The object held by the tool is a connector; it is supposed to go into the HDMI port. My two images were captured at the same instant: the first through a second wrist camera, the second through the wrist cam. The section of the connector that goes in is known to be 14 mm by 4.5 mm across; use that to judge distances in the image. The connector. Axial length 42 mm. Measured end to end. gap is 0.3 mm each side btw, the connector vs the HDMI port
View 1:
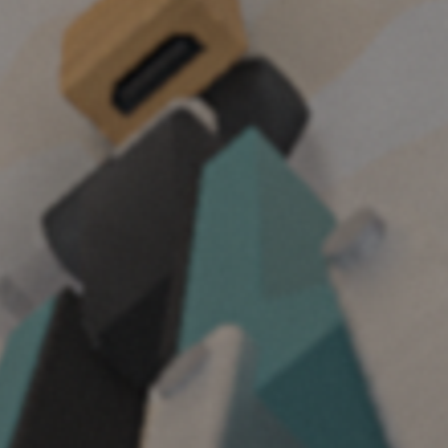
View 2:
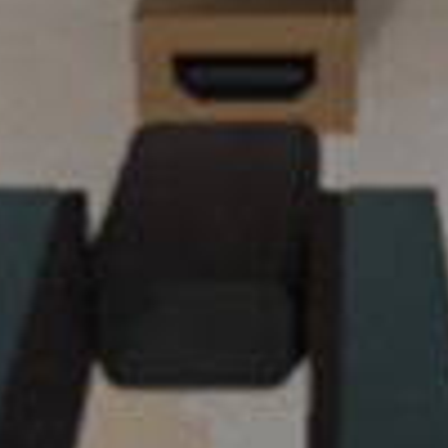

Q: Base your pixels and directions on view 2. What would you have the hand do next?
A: It's lined up and straight, so slide it straight in.
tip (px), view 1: x=156, y=137
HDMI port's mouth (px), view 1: x=153, y=71
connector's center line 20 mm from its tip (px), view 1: x=161, y=217
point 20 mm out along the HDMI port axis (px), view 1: x=157, y=137
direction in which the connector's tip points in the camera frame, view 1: [-0.10, -0.33, 0.94]
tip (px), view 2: x=233, y=141
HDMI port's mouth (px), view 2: x=245, y=77
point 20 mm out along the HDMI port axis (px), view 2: x=232, y=142
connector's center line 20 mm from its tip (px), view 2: x=217, y=222
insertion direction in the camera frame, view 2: [0.00, -0.40, 0.92]
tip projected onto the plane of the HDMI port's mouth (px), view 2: x=246, y=77
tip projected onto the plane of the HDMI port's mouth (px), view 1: x=153, y=71
